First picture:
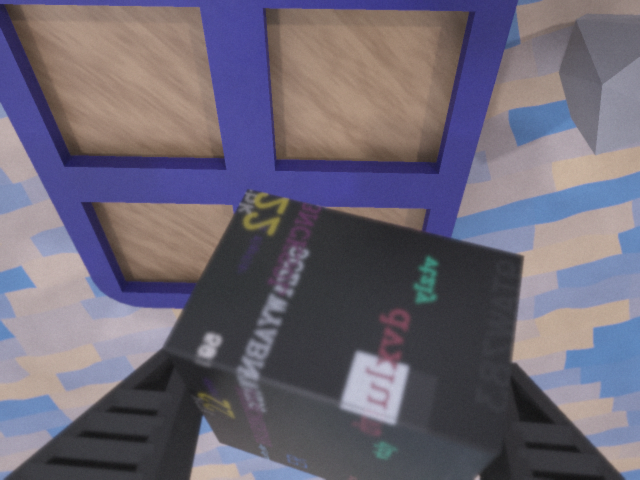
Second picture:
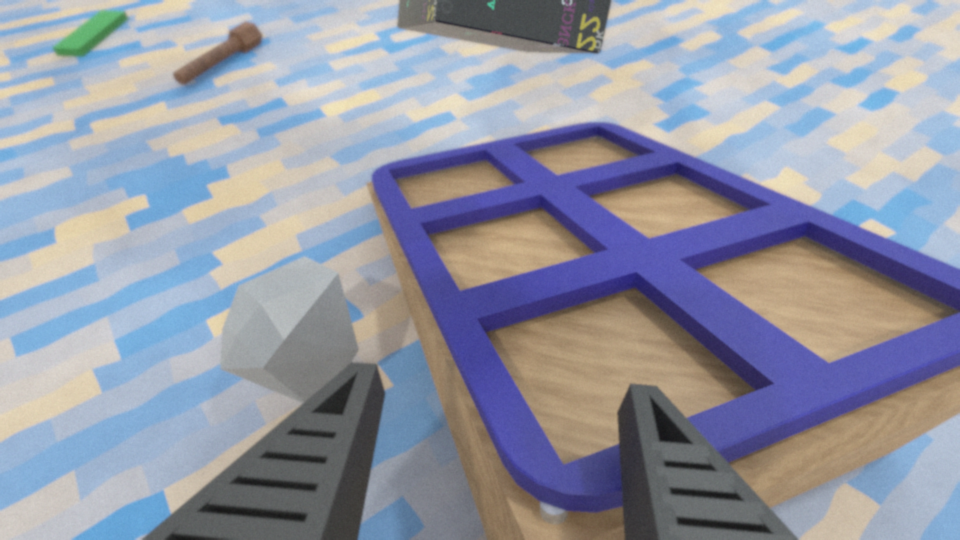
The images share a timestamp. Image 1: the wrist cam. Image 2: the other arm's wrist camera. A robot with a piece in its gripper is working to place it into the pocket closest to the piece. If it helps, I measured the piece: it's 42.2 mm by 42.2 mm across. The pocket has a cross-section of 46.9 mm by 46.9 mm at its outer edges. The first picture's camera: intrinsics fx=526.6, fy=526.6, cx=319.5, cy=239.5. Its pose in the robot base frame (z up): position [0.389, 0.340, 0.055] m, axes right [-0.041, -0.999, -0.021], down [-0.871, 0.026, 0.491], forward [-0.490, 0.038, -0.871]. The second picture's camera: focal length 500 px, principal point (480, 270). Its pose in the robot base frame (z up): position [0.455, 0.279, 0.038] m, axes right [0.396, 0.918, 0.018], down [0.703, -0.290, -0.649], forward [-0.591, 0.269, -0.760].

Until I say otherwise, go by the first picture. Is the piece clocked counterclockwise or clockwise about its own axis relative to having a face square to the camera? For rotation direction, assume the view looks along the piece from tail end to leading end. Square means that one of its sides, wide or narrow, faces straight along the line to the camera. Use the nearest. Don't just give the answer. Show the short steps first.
Across its leading end, its midline runs from (264, 262) to (485, 321)
Square to the camera, that would run from (263, 257) to (482, 326)
So it's rolled about 5° counterclockwise
Answer: counterclockwise
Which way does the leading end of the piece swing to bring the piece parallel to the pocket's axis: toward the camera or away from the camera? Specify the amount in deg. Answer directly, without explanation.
away, 4 deg
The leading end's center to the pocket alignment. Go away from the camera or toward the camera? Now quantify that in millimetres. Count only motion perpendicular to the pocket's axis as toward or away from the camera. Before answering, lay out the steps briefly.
The first picture: leading end at (370, 291), pocket at (362, 101)
The second picture: leading end at (490, 40), pocket at (506, 235)
Let g be the gap along the axis, d the offset away from the first picture's camera, and s the offset to the right in the first picture
s ≈ -0.3 mm
In the first picture it looks 33.3 mm out along the axis: 0.55 g + 0.84 d = 33.3
In the second picture it looks 52.1 mm out along the axis: 0.88 g + 0.42 d - 0.21 s = 52.1
Solving: g = 58.5 mm, d = 1.3 mm
Answer: toward, 1.3 mm
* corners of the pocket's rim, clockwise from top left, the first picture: (262, 8), (475, 11), (438, 174), (275, 170)
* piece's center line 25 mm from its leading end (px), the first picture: (329, 423)
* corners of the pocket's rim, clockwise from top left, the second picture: (420, 223), (540, 194), (608, 249), (460, 290)
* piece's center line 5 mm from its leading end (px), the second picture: (493, 19)
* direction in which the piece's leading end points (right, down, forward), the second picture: [-0.15, 0.92, 0.35]
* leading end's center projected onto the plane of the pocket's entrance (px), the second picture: (505, 233)
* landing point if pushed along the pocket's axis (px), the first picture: (361, 107)
